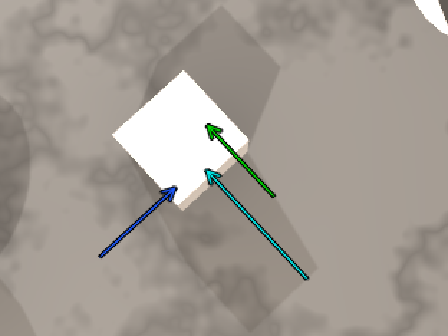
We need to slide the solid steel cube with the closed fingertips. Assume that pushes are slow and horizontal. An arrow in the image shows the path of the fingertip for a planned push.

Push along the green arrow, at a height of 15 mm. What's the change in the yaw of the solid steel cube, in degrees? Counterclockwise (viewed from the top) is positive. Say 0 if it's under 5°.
27
